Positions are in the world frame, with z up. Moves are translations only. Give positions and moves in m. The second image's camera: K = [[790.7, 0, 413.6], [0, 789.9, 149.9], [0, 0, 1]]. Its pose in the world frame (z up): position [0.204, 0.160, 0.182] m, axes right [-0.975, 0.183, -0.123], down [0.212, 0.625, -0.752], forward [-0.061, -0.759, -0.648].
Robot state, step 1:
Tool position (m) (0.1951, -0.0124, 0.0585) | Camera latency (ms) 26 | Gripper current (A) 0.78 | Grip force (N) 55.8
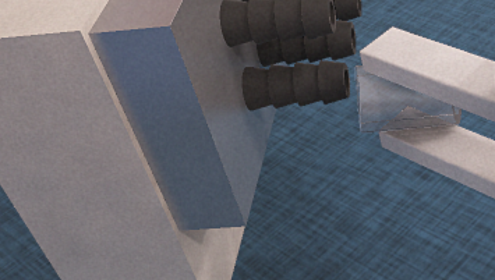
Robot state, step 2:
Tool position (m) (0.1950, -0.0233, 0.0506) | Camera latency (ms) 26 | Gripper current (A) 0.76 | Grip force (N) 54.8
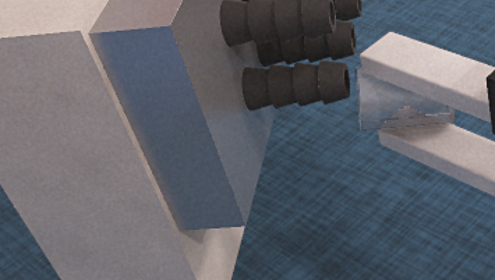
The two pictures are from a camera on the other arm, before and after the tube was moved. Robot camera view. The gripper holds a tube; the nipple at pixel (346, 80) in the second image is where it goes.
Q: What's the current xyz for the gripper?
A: (0.1950, -0.0233, 0.0506)
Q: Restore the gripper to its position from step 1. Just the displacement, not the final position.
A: (0.0001, 0.0109, 0.0079)
